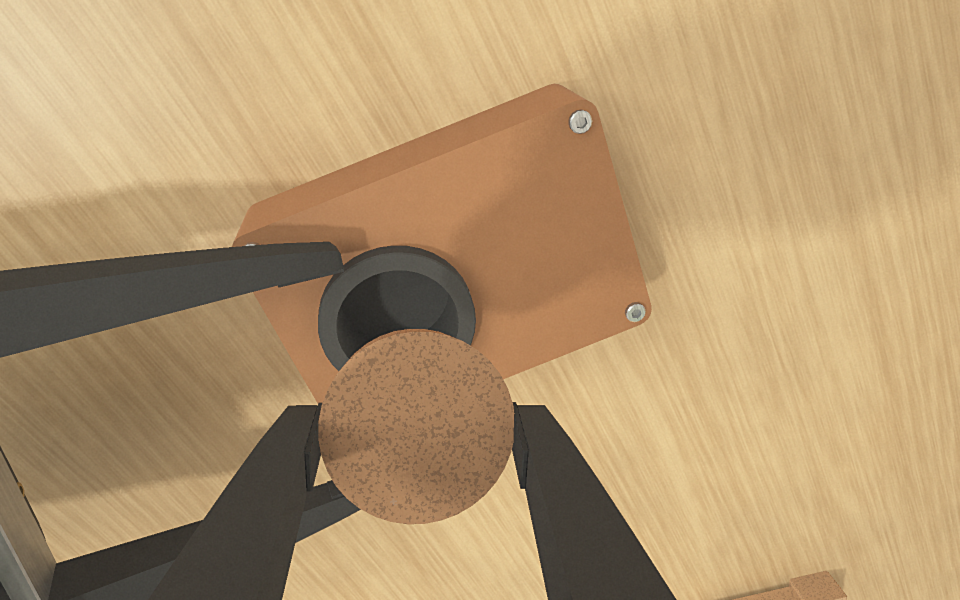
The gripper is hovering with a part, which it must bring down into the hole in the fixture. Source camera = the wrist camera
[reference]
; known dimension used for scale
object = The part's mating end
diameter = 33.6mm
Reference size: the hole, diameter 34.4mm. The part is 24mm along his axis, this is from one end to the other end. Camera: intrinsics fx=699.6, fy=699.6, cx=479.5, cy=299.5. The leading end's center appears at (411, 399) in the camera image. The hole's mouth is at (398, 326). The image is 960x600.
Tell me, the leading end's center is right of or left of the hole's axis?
right
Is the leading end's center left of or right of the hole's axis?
right
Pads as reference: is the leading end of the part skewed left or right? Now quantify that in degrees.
left, 4°
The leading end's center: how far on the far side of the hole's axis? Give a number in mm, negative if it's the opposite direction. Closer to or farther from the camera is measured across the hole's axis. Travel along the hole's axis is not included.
-8.1
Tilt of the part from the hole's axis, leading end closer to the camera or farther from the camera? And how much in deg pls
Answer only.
farther, 20°
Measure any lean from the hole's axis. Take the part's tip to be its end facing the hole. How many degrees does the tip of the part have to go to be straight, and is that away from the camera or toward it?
20°, toward the camera
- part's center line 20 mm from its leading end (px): (417, 423)
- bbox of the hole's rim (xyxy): [336, 270, 458, 378]
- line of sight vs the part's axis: 13°
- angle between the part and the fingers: 16°
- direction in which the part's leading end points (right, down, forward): [-0.15, -0.09, 0.98]
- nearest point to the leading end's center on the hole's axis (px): (410, 430)
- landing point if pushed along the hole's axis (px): (398, 300)
